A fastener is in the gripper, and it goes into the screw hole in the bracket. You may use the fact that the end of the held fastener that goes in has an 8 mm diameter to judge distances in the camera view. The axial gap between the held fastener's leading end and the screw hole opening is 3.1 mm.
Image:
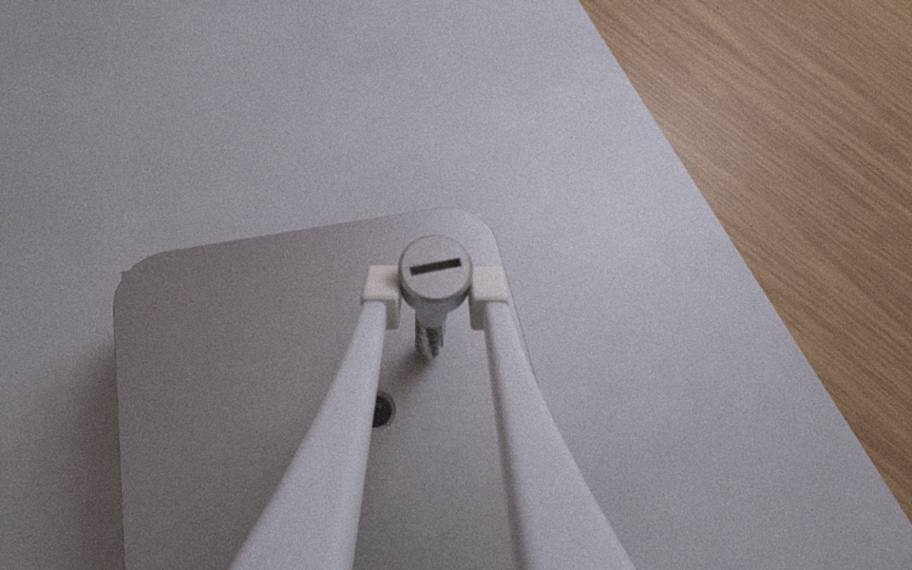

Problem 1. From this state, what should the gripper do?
Swing the fastener's back end 2 degrees to the right, pivoting on its tip. Shift the fastener 14 mm to the left and 18 mm toward the bottom of the picture. Then push it straight in.
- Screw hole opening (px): (375, 410)
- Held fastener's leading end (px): (428, 346)
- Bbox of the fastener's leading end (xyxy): [415, 333, 442, 359]
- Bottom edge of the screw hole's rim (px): (374, 426)
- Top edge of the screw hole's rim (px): (376, 394)
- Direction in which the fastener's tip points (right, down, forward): [-0.06, 0.37, 0.93]
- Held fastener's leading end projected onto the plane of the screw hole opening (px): (428, 349)
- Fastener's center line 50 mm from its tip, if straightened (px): (443, 278)
